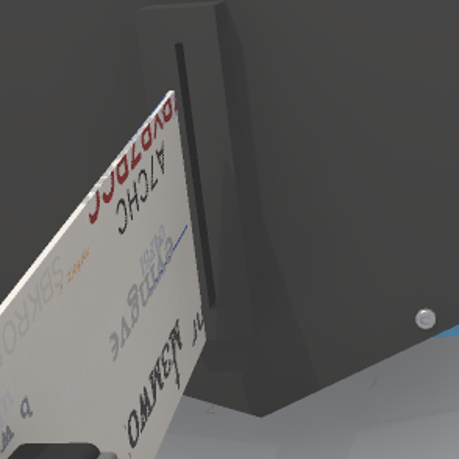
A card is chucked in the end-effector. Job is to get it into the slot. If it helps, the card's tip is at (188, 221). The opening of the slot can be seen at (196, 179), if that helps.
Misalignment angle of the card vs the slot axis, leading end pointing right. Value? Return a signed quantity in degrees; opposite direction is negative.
0
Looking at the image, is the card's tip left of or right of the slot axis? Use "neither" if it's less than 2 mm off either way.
neither
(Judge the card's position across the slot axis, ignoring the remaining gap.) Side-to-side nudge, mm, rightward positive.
-0.7 mm
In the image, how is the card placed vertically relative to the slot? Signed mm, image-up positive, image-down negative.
-5.8 mm
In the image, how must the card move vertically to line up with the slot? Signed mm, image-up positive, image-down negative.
+5.8 mm
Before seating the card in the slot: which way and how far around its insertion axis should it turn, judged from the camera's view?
counterclockwise 4°
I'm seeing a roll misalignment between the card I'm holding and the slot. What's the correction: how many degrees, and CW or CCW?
4° CCW
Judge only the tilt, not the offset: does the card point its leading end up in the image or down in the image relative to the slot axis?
Up
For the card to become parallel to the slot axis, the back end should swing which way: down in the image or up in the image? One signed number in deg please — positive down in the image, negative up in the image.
-11
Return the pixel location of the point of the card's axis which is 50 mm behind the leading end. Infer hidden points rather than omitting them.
(94, 388)
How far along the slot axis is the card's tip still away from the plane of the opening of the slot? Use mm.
8.6 mm
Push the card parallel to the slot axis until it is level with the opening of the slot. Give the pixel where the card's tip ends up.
(201, 207)
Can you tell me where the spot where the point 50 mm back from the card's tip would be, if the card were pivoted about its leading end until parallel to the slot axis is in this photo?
(84, 332)
